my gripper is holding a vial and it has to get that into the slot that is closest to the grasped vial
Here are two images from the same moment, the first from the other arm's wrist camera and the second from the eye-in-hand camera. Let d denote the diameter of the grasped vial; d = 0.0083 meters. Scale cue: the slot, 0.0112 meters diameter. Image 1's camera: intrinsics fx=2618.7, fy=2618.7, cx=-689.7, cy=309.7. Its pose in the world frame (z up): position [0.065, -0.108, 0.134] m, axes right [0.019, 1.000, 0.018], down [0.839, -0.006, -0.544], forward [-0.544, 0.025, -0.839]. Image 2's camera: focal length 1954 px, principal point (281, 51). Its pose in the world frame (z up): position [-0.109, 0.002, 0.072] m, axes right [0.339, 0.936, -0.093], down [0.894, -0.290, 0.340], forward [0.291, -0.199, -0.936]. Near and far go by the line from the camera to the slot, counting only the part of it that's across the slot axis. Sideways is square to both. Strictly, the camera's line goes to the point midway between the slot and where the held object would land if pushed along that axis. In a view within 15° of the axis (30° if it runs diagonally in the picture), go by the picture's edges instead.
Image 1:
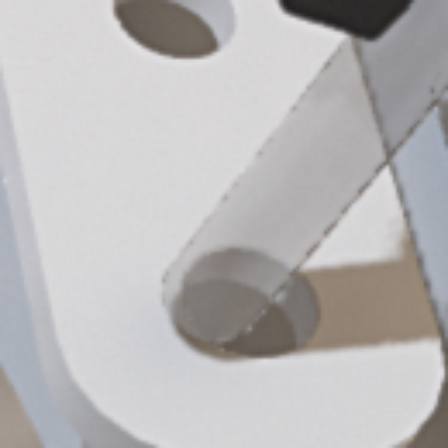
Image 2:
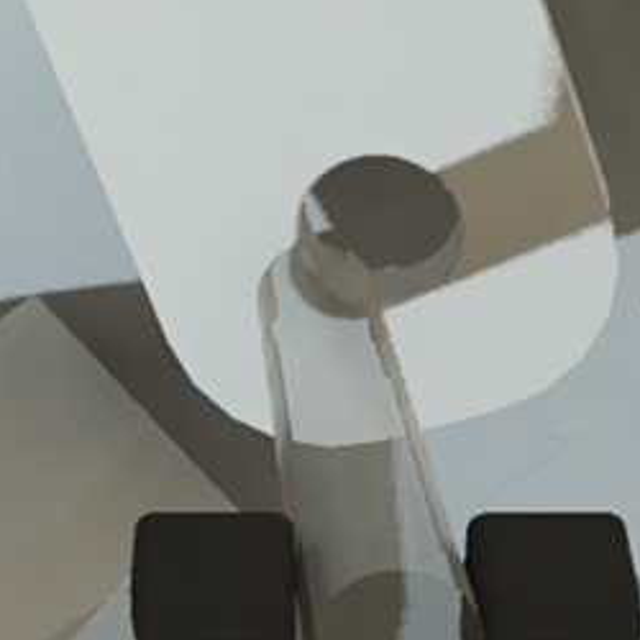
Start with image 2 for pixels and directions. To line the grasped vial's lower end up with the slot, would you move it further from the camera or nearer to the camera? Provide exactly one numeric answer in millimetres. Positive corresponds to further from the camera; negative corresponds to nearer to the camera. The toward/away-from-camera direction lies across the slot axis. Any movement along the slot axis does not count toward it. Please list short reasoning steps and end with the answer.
Image 2: tip at (315, 294), slot at (379, 230)
Image 1: tip at (202, 306), slot at (250, 300)
Let g be the gap along the axis, d the offset away from image 2's camera, and s the offset to the right in image 2
s ≈ -3.8 mm
In image 2 it looks 4.9 mm out along the axis: 0.43 g + 0.9 d + 0.03 s = 4.9
In image 1 it looks -2.2 mm out along the axis: 0.62 g - 0.77 d + 0.12 s = -2.2
Solving: g = 2.6 mm, d = 4.3 mm
=> -4.3
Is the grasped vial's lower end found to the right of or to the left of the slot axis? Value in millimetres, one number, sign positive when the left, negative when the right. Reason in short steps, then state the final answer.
Tip at (315, 294), slot at (379, 230)
Gap along the axis ≈ 2.5 mm
Pushed straight in, it lands at (317, 278)
Its miss has a component of 54.1 px to the left
Scale that way ≈ 14.34 px/mm
Offset = 54.1 / 14.34 = 3.8 mm
=> 3.8
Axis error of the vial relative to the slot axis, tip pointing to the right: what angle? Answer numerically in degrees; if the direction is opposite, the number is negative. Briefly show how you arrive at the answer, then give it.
Tip at (315, 294)
30 mm back along its center line: (358, 486)
If it were straight, that would be at (273, 544)
The difference has a component of 76.7 px to the right
At about 18.4 px/mm, that's 76.7 / 18.4 = 4.2 mm
Its tail end leans asin(4.2 / 30) = 8° that way, so its tip points to the left
=> -8
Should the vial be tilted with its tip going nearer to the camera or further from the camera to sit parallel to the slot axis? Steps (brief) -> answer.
Tip at (315, 294)
30 mm back along its center line: (358, 486)
If it were straight, that would be at (273, 544)
The difference has a component of 64.3 px nearer to the camera
At about 15.72 px/mm, that's 64.3 / 15.72 = 4.1 mm
Its tail end leans asin(4.1 / 30) = 8° that way, so its tip points further from the camera
=> Nearer
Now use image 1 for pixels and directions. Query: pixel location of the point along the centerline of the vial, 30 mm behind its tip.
(389, 72)
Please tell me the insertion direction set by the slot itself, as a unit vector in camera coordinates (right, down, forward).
[-0.02, 0.54, 0.84]
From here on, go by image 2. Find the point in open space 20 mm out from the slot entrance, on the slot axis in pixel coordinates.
(363, 373)
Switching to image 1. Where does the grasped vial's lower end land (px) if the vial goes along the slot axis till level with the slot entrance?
(193, 322)
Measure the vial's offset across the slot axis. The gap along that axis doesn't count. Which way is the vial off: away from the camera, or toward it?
toward
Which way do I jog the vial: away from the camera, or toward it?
away
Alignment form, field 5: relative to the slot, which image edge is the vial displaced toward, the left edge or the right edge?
Left edge
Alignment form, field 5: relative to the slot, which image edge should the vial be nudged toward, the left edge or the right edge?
Right edge
